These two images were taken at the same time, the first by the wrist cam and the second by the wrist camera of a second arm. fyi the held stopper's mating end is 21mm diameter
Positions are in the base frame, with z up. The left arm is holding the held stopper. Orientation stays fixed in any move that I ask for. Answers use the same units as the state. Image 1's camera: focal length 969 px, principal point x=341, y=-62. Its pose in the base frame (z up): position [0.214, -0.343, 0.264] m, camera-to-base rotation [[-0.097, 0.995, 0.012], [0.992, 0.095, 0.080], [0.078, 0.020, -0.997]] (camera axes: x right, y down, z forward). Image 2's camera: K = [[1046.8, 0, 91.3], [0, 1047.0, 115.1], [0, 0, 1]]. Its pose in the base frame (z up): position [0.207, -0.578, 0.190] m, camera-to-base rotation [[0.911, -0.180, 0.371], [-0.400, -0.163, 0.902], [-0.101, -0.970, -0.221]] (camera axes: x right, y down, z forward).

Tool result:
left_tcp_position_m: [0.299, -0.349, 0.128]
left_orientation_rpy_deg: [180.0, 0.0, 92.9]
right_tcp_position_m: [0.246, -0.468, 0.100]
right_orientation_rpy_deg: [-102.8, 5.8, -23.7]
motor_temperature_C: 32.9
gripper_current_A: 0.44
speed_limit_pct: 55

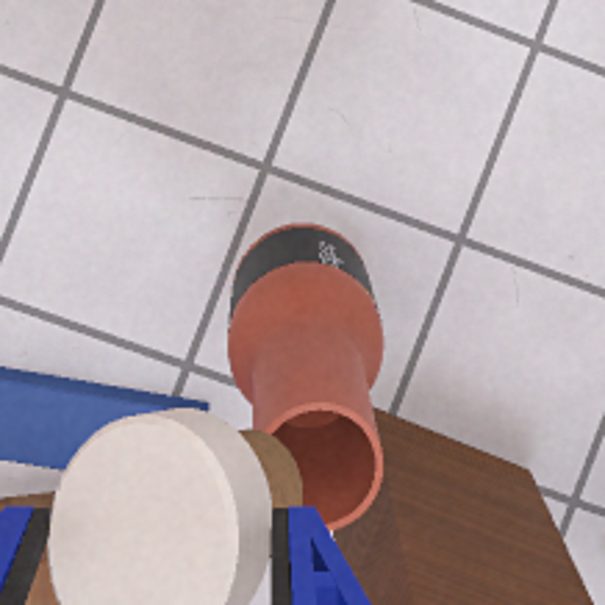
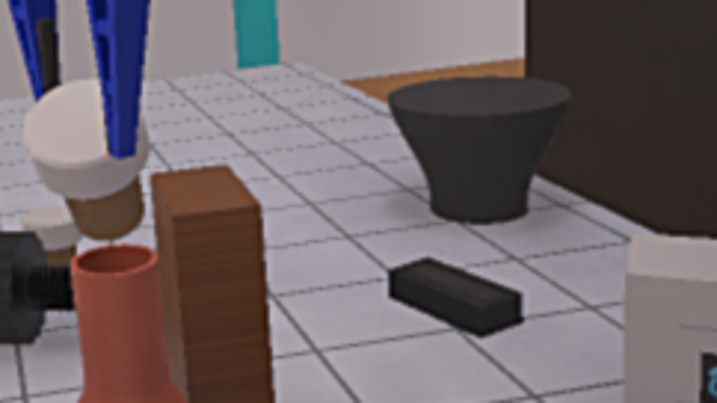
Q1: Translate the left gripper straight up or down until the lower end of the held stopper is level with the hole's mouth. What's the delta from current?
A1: [0.000, 0.000, -0.018]
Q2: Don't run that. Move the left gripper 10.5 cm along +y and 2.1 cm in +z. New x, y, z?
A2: [0.299, -0.244, 0.149]
